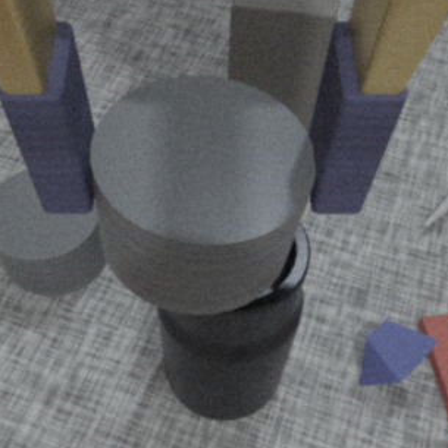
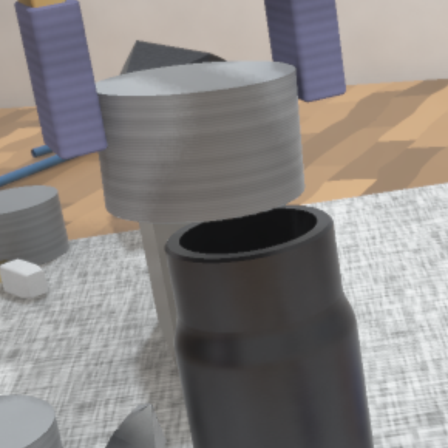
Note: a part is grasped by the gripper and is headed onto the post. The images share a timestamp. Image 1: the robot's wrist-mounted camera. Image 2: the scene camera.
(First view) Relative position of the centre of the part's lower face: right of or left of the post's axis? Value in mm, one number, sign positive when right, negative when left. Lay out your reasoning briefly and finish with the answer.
Lower end at [195, 233], post at [234, 246]
Gap along the axis ≈ 10.7 mm
Pushed straight on, it lands at [195, 259]
Its miss has a component of 37.8 px left
Scale that way ≈ 4.07 px/mm
Offset = 37.8 / 4.07 = 9.3 mm
Answer: -9.3
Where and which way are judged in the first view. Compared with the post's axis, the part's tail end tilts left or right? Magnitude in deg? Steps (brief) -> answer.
Lower end at [195, 233]
20 mm back along its center line: [202, 172]
If it were straight, that would be at [194, 173]
The difference has a component of 7.4 px right
At about 5.07 px/mm, that's 7.4 / 5.07 = 1.5 mm
Its tail end leans asin(1.5 / 20) = 4° that way, so its lower end points left
Answer: Right, 4 deg
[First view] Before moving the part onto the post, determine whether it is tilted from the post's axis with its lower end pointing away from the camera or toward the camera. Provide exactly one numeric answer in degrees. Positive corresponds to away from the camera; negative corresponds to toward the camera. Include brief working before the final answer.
Lower end at [195, 233]
20 mm back along its center line: [202, 172]
If it were straight, that would be at [194, 173]
The difference has a component of 0.9 px away from the camera
At about 3.89 px/mm, that's 0.9 / 3.89 = 0.2 mm
Its tail end leans asin(0.2 / 20) = 1° that way, so its lower end points toward the camera
Answer: -1
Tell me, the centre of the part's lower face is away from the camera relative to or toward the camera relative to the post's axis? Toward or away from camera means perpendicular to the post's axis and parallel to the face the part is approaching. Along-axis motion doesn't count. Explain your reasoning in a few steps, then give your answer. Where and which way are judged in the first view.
The first view: lower end at [195, 233], post at [234, 246]
The second view: lower end at [205, 197], post at [248, 230]
Let g be the gap along the axis, d the offset away from the first view's camera, and s the offset to the right in the first view
s ≈ -9.3 mm
In the first view it looks 2.3 mm out along the axis: 0.57 g + 0.82 d + 0.05 s = 2.3
In the second view it looks 8.4 mm out along the axis: 0.96 g + 0.28 d + 0.08 s = 8.4
Solving: g = 10.7 mm, d = -4.1 mm
Answer: Toward
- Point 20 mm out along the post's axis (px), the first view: [238, 193]
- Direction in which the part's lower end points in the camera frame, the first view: [-0.07, 0.47, 0.88]
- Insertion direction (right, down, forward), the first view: [0.01, 0.47, 0.89]
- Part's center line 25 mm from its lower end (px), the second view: [193, 79]
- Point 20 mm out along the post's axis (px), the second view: [233, 142]
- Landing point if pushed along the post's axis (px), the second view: [213, 244]
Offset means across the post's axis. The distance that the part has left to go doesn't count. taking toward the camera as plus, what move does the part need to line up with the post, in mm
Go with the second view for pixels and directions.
-6.4 mm
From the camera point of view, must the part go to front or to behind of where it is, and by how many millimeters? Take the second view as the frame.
To behind, 6.4 mm
